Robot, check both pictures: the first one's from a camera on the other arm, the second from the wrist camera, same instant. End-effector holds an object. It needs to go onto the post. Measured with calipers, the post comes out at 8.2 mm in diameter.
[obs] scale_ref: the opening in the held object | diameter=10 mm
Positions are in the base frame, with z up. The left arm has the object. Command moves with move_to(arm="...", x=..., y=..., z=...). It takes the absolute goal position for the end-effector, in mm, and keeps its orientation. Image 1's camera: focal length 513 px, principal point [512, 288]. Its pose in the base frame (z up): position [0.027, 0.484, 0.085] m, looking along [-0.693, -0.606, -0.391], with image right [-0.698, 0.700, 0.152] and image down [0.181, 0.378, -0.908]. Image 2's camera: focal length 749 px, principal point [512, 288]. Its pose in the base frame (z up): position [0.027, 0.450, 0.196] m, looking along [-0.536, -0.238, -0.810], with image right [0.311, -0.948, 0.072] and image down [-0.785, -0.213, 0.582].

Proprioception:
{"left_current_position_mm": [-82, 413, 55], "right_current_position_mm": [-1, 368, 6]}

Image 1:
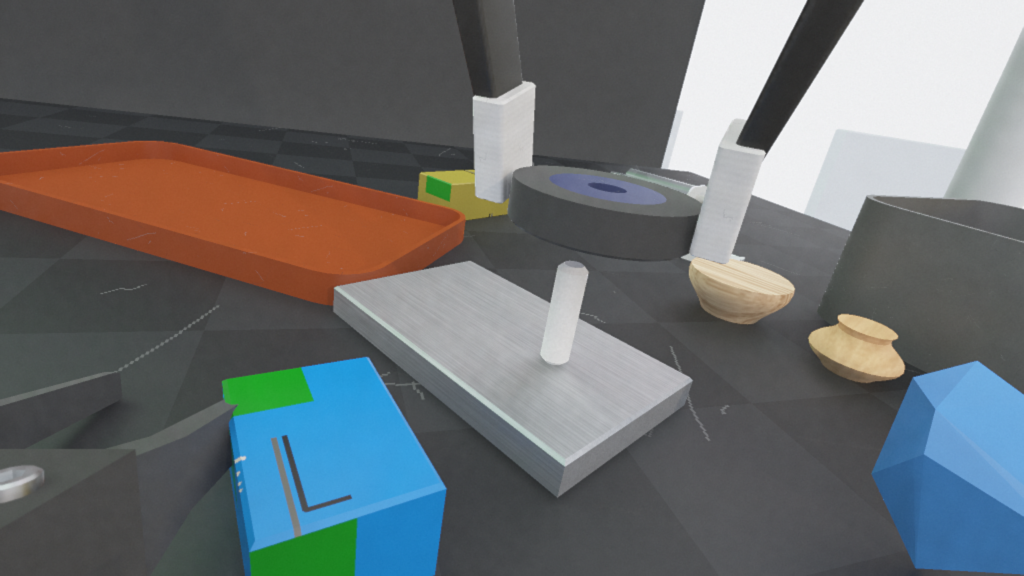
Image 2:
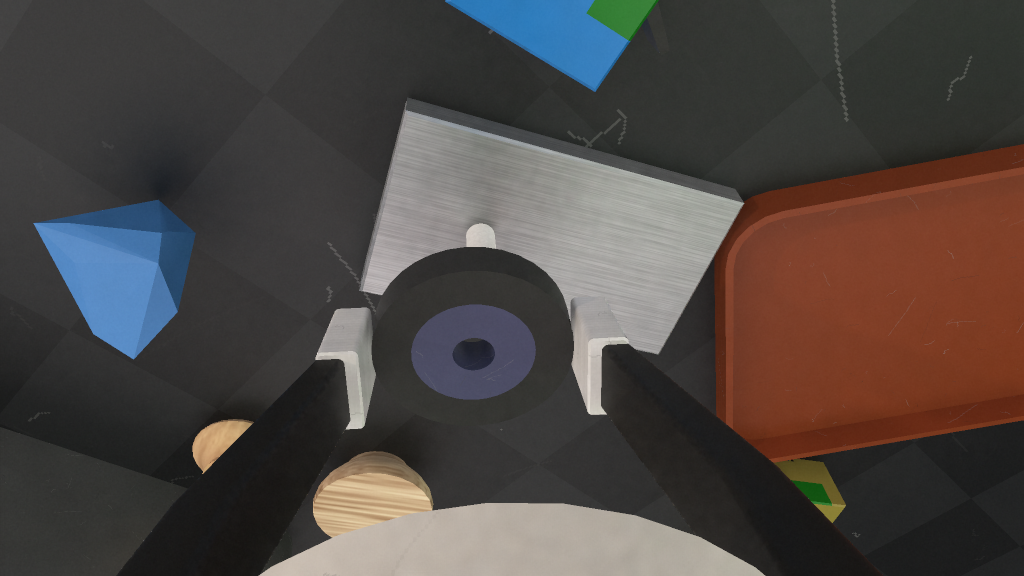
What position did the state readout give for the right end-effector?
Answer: [-1, 368, 6]
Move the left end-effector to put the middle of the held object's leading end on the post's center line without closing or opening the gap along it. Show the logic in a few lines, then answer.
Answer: Now at [-82, 413, 55]
Move by [3, -3, 0]
x: -82 + 3 = -79
y: 413 - 3 = 410
z: 55 + 0 = 55
Answer: move_to(arm="left", x=-79, y=410, z=55)
